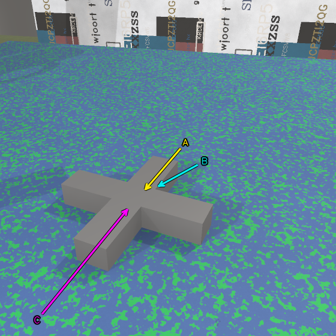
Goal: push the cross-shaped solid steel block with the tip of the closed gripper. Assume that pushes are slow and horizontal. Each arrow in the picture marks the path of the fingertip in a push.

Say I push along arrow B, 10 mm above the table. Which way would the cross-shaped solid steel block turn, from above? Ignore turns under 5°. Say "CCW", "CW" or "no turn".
CCW
